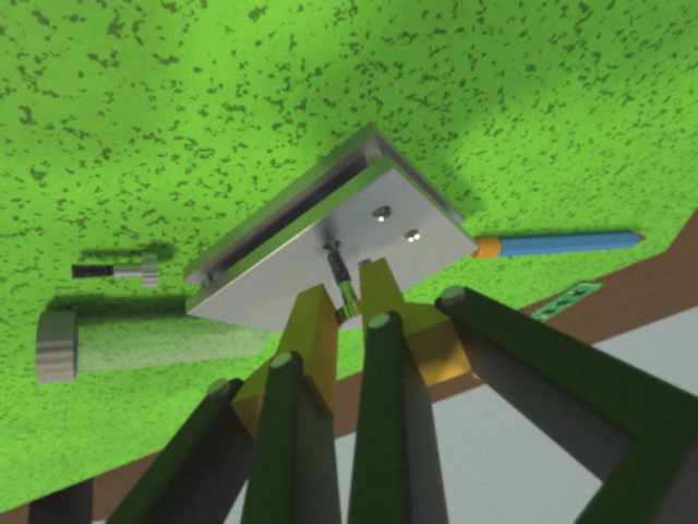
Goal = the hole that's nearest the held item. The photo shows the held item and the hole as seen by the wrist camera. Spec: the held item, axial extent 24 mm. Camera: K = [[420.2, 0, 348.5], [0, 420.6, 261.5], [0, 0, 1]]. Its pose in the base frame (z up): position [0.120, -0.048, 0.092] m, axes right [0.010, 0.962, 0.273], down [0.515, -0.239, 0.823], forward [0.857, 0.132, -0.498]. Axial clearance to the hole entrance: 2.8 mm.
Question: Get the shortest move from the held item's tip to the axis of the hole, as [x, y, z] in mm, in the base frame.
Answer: [0.6, 0.2, 0.0]

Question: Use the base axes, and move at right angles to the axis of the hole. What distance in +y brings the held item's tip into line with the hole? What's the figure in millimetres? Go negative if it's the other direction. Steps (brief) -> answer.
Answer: Move right ≈ 0.1 mm, along [-0.12, 0.99, 0.00]
Move away from the camera ≈ 0.6 mm, along [0.99, 0.12, 0.00]
y: 0.1 × 0.99 + 0.6 × 0.12 = 0.2 mm
So: 0.2

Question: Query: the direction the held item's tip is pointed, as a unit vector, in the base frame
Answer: [-0.07, -0.05, -1.00]

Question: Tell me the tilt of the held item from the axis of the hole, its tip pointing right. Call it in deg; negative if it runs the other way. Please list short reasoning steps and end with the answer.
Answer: Tip at [333, 253]
20 mm back along its center line: [354, 309]
If it were straight, that would be at [351, 309]
The difference has a component of 3.2 px right
At about 3.41 px/mm, that's 3.2 / 3.41 = 0.9 mm
Its rear end leans asin(0.9 / 20) = 3° that way, so its tip points left
So: -3

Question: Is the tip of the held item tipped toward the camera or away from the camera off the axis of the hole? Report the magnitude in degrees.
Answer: Toward, 4°

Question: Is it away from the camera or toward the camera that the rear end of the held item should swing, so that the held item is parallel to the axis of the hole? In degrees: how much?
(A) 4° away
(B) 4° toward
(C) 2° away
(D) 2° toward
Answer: B

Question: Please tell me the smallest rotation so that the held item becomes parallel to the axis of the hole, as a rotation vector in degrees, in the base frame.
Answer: [3, -4, 0]

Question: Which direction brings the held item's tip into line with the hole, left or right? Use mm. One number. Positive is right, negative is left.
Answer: 0.1

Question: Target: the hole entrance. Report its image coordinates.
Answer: [332, 247]

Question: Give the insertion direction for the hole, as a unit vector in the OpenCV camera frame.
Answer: [-0.27, -0.82, 0.50]

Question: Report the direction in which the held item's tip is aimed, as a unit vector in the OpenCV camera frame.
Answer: [-0.32, -0.84, 0.43]

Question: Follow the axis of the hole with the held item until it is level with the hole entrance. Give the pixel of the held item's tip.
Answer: [331, 246]
